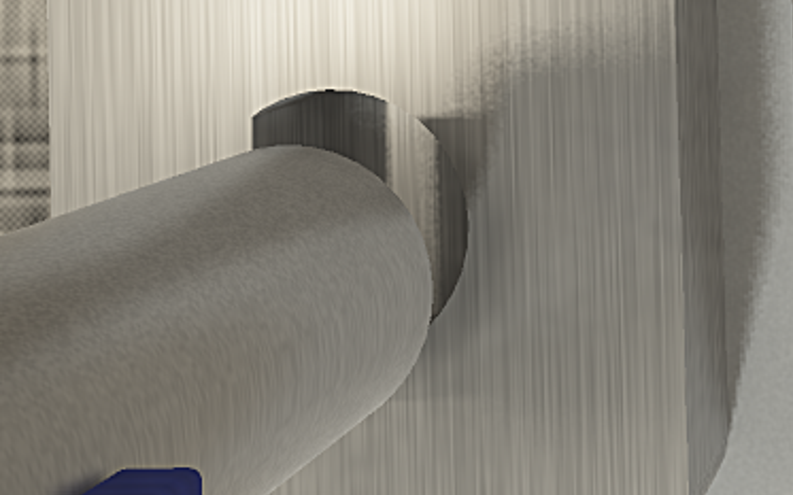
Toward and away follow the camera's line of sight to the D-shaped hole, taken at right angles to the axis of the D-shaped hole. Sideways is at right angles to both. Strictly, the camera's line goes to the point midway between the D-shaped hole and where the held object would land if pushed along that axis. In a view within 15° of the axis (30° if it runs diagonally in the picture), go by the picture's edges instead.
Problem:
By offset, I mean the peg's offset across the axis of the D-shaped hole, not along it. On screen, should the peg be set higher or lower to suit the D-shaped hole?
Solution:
higher
